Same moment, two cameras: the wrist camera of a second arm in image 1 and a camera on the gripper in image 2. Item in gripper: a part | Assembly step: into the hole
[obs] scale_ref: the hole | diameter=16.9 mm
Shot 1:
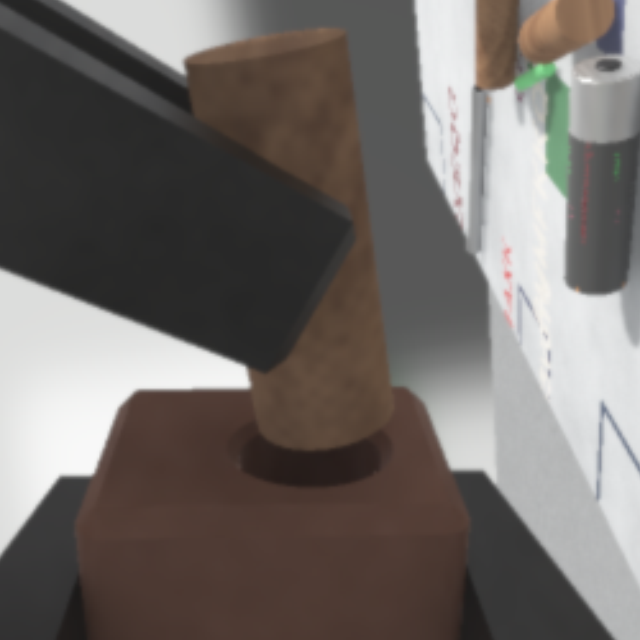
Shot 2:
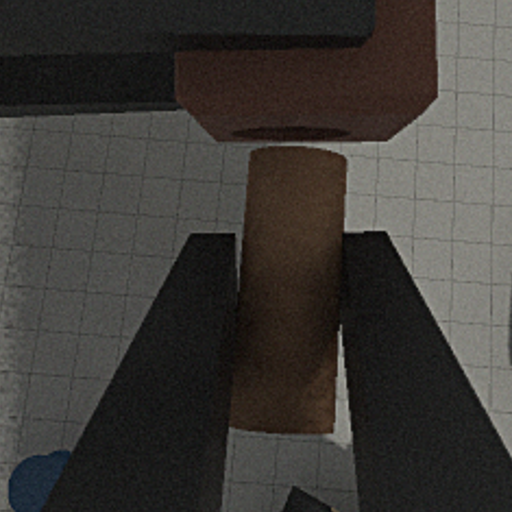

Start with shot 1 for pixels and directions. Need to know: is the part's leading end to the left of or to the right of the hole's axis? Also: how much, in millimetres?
Right, 1.7 mm
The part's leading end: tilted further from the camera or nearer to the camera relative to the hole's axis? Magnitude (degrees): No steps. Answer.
Further, 5°
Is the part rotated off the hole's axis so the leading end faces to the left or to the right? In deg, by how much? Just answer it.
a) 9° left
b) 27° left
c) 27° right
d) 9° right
d
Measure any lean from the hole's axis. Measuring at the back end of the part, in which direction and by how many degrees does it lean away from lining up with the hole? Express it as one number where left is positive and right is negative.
+9°
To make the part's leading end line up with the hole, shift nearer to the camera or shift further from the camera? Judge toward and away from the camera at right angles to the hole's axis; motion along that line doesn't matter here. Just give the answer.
Nearer
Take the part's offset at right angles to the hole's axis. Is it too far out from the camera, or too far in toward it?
Too far out from the camera, 1.2 mm.
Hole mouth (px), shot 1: [310, 445]
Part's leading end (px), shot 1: [325, 412]
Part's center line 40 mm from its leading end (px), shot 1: [266, 60]
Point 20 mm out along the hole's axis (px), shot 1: [311, 282]
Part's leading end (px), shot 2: [298, 158]
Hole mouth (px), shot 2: [291, 134]
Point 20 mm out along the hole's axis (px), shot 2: [292, 258]
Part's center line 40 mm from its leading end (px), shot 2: [281, 417]
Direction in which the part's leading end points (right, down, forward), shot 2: [0.06, -0.96, 0.27]
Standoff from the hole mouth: 3.8 mm
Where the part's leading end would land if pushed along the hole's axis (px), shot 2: [298, 135]
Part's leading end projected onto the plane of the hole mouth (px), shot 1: [324, 441]
